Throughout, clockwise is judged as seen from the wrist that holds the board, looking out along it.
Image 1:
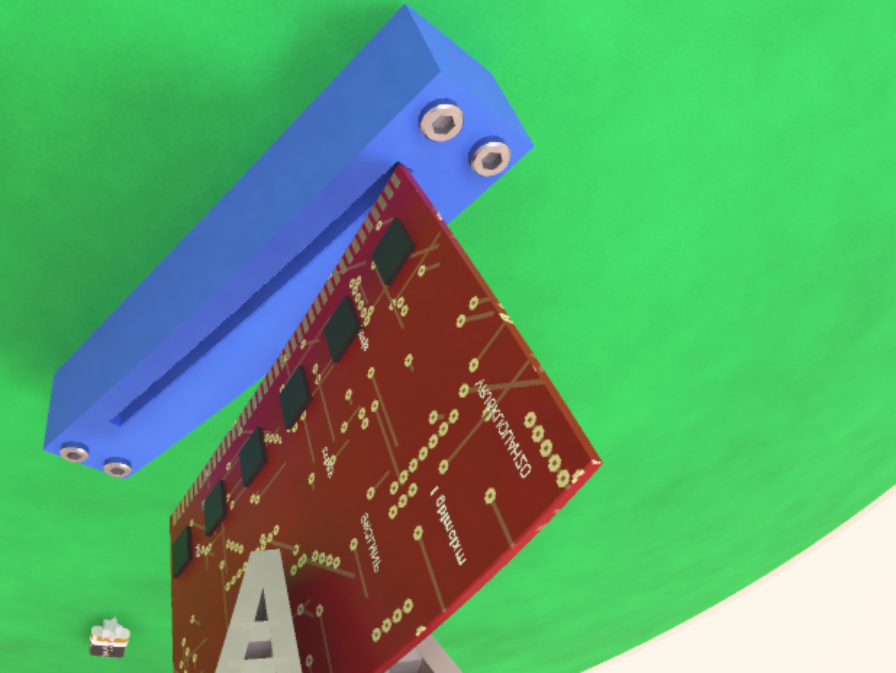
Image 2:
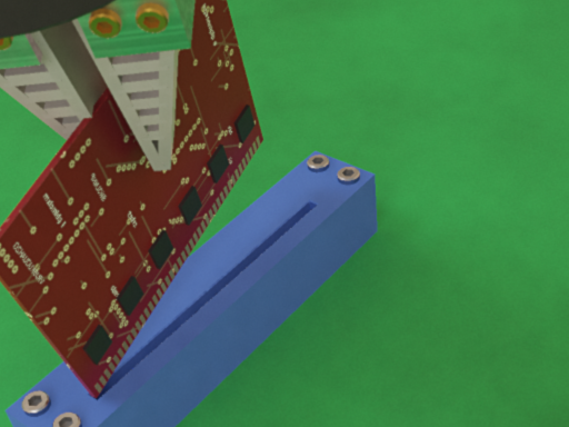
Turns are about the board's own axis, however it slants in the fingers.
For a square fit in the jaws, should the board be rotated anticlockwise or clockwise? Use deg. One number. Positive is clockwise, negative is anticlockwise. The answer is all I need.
-27.2
